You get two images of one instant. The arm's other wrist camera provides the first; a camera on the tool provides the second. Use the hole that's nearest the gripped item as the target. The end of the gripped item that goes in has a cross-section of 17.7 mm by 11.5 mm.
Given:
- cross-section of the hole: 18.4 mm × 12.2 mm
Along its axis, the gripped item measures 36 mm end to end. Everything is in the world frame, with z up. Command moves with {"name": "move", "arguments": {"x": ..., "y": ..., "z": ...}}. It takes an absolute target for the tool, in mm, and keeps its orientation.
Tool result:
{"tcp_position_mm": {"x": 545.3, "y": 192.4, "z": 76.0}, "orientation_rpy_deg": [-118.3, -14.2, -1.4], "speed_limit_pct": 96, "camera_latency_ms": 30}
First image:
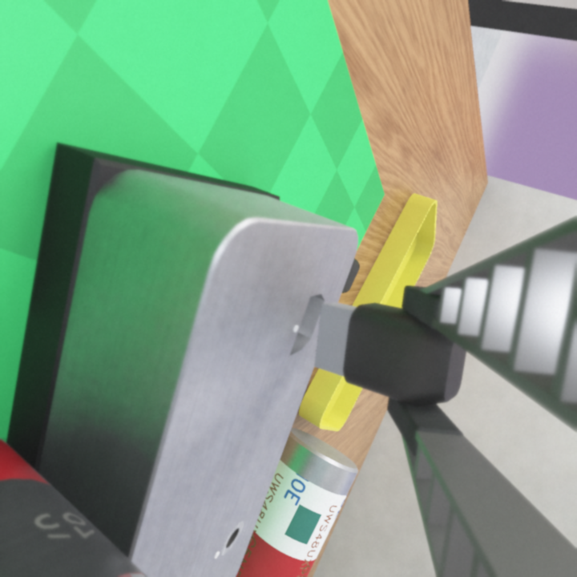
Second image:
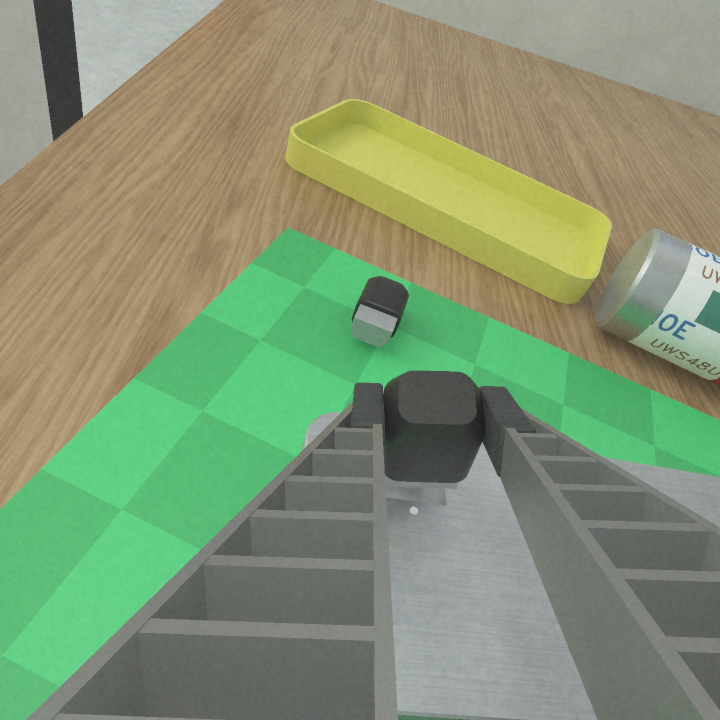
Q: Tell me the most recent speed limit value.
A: 96%
